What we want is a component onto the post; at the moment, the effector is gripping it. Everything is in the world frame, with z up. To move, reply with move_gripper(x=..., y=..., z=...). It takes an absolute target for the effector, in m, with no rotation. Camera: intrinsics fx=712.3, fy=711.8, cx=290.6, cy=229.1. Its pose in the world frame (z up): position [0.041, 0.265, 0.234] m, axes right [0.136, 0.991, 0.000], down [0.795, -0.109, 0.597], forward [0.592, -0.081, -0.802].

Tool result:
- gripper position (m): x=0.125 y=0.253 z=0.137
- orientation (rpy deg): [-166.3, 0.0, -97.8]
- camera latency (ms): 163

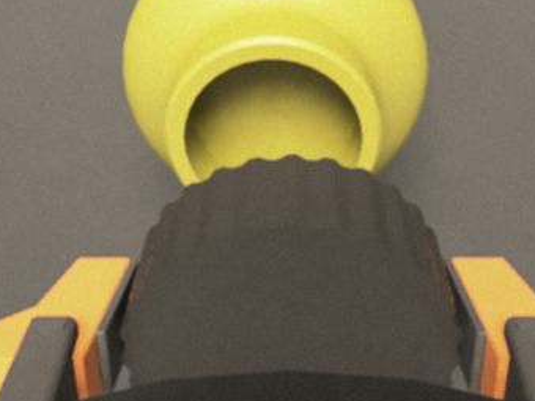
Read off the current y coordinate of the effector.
0.253 m
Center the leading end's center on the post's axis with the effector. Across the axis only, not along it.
move_gripper(x=0.119, y=0.250, z=0.137)
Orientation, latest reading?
[-166.3, 0.0, -97.8]
